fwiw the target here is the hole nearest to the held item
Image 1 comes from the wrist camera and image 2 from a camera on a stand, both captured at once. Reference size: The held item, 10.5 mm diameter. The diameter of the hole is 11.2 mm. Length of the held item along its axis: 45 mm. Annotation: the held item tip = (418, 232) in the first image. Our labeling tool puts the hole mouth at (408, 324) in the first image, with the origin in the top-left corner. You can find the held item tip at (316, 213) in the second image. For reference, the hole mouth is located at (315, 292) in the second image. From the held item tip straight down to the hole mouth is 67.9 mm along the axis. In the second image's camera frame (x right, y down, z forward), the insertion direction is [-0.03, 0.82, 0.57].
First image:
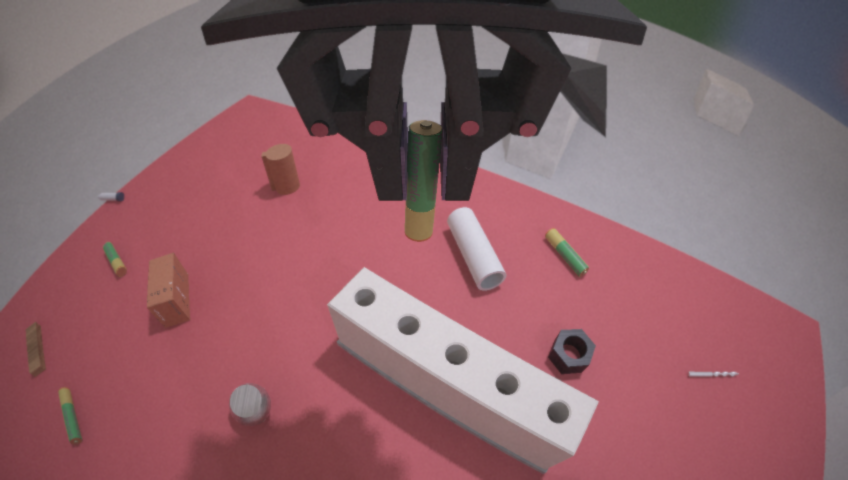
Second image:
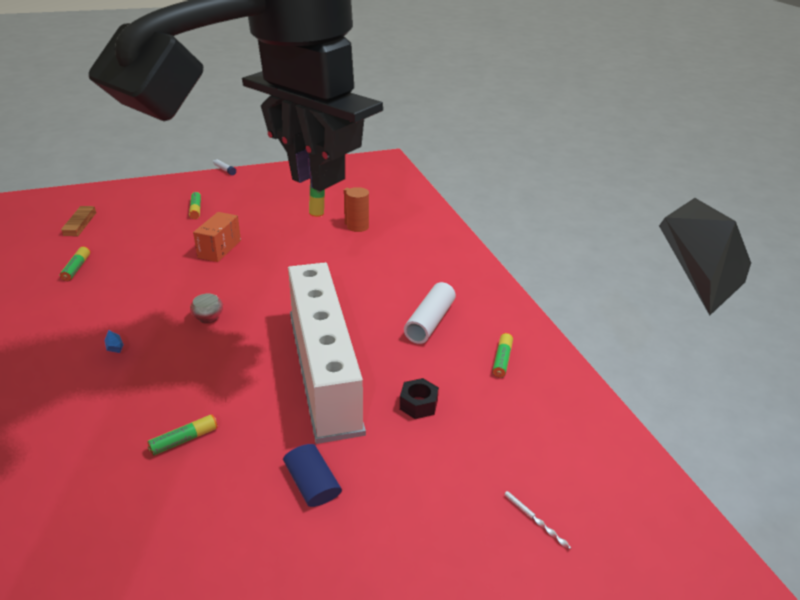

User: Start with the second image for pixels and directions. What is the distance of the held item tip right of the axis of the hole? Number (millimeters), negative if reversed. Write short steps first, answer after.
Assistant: Tip at (316, 213), hole at (315, 292)
Gap along the axis ≈ 67.9 mm
Pushed straight in, it lands at (320, 294)
Its miss has a component of 5.5 px right
Scale that way ≈ 1.34 px/mm
Offset = 5.5 / 1.34 = 4.1 mm
Answer: 4.1
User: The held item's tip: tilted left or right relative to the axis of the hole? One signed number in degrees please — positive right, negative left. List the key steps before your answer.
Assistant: Tip at (316, 213)
10 mm back along its center line: (316, 200)
If it were straight, that would be at (315, 200)
The difference has a component of 1.2 px right
At about 1.46 px/mm, that's 1.2 / 1.46 = 0.8 mm
Its tail end leans asin(0.8 / 10) = 5° that way, so its tip points left
Answer: -5
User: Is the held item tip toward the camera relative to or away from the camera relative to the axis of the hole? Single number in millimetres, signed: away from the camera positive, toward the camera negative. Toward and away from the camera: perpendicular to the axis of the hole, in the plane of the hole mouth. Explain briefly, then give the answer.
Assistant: The second image: tip at (316, 213), hole at (315, 292)
The first image: tip at (418, 232), hole at (408, 324)
Let g be the gap along the axis, d the offset away from the second image's camera, and s the offset to the right in the second image
s ≈ 4.1 mm
In the second image it looks 55.0 mm out along the axis: 0.83 g + 0.56 d = 55.0
In the first image it looks 4.3 mm across the axis (right is positive): -0.73 d + 0.68 s = 4.3
Solving: g = 67.7 mm, d = -2.1 mm
Answer: -2.1
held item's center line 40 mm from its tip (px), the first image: (425, 138)
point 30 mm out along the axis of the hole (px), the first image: (407, 292)
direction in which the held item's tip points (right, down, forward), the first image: [-0.06, 0.71, 0.70]
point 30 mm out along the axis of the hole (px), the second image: (313, 259)
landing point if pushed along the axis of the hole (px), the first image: (416, 321)
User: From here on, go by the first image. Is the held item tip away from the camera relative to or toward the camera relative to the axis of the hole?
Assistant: away
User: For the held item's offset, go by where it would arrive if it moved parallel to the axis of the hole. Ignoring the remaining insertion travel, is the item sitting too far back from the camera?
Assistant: Yes.
